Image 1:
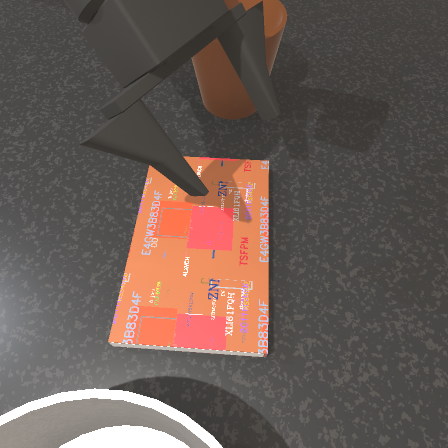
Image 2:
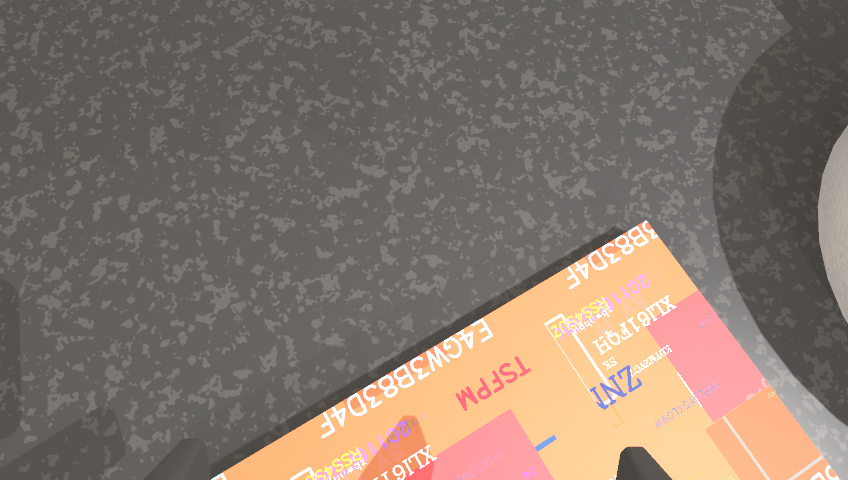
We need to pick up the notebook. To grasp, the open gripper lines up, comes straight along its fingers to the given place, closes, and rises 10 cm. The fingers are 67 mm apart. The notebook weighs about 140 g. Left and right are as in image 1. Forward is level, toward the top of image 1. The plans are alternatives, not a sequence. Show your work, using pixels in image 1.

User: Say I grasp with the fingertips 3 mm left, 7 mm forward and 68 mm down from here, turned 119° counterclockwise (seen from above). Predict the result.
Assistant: Open fingertips: [187, 205] and [277, 213]
Their height above the table: 9 mm
Way in: a finger hits the notebook at [180, 215].
Answer: A finger hits the notebook on the way in.

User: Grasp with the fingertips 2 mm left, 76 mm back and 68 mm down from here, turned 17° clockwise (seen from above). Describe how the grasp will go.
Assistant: Open fingertips: [190, 356] and [274, 290]
Their height above the table: 9 mm
Way in: a finger hits the notebook at [174, 341].
Answer: A finger hits the notebook on the way in.
